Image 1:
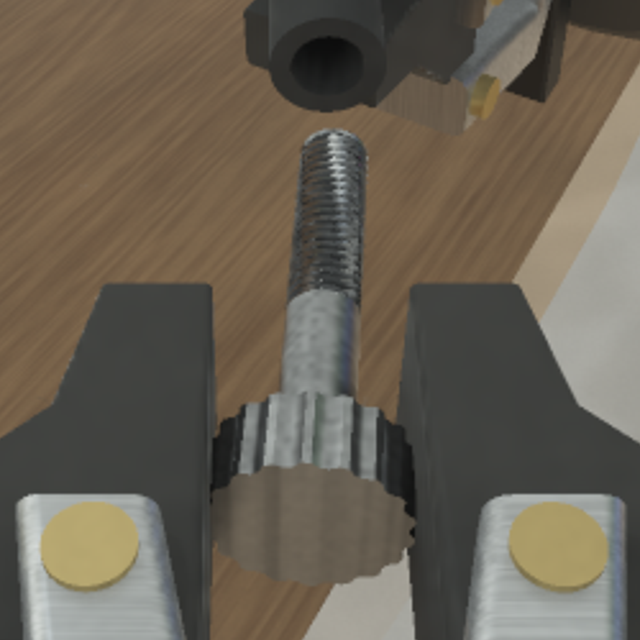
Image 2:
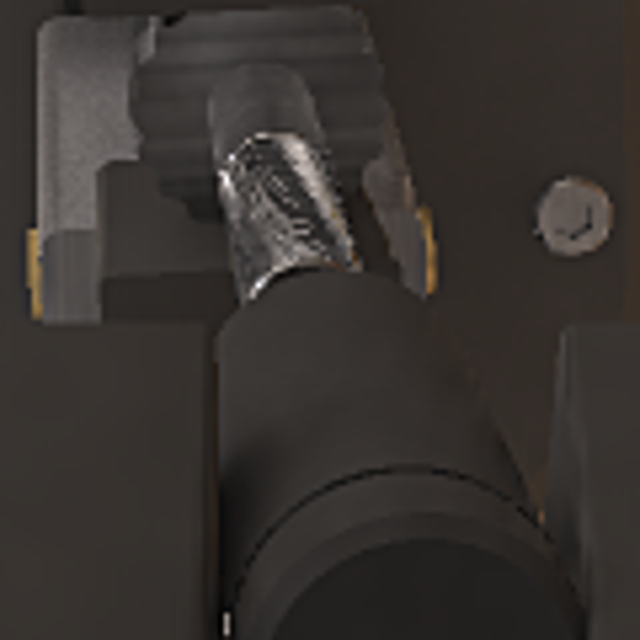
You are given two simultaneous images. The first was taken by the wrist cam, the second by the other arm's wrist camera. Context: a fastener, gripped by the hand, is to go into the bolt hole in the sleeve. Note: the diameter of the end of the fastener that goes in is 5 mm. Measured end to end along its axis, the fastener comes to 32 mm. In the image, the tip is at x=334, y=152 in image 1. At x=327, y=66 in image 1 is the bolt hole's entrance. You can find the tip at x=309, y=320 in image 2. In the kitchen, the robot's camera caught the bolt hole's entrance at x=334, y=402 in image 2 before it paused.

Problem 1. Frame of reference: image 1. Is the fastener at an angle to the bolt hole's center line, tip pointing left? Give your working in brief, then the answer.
Tip at x=334, y=152
30 mm back along its center line: x=310, y=499
If it were straight, that would be at x=353, y=500
The difference has a component of 43.0 px left
At about 17.64 px/mm, that's 43.0 / 17.64 = 2.4 mm
Its rear end leans asin(2.4 / 30) = 5° that way, so its tip points right
=> No
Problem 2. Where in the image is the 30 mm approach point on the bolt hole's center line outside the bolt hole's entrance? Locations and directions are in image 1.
x=343, y=361
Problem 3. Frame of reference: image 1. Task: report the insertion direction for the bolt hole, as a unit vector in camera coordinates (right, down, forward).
[0.00, -0.68, 0.73]
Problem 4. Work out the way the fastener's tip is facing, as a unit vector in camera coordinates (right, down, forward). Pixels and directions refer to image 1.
[0.08, -0.68, 0.73]
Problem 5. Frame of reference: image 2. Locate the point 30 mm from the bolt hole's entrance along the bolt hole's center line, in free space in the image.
x=272, y=192
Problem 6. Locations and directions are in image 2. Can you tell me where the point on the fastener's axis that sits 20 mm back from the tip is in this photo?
x=271, y=157
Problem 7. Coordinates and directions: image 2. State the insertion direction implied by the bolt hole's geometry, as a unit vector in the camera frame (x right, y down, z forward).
[0.07, 0.22, -0.97]
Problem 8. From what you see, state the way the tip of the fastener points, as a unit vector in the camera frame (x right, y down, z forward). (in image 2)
[0.08, 0.30, -0.95]
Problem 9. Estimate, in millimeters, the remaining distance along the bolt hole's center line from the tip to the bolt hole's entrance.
10.3 mm
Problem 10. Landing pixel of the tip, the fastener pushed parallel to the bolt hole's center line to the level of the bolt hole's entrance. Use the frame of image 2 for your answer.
x=334, y=405
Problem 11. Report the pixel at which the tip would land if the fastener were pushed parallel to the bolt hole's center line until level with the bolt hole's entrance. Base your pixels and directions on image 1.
x=329, y=66
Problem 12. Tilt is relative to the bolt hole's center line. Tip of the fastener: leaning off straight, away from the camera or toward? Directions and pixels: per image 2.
Away
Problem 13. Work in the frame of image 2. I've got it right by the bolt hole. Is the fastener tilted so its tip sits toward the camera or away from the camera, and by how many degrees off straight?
Tip away from the camera, 5°
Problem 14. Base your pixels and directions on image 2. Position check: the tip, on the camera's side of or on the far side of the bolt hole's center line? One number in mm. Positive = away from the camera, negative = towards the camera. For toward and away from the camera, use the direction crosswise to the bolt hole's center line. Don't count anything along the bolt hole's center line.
0.1
